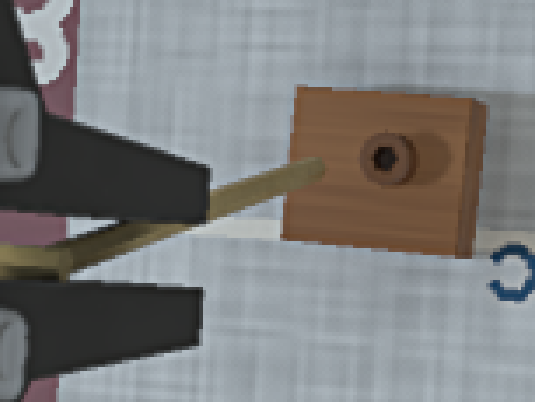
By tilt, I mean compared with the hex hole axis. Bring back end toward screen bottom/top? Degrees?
Toward screen top, 10°
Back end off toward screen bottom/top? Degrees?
Toward screen bottom, 10°
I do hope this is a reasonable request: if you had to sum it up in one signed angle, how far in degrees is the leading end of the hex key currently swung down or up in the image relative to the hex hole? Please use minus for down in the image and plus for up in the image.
+10°
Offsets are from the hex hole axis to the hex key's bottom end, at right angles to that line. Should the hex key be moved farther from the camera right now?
No
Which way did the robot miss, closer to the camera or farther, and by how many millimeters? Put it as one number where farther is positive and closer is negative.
+5.2 mm
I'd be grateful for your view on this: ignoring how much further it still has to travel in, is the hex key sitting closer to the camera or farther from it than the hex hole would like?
farther
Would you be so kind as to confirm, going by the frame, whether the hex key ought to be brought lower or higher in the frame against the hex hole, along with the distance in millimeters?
Higher, 3.5 mm
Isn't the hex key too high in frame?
No
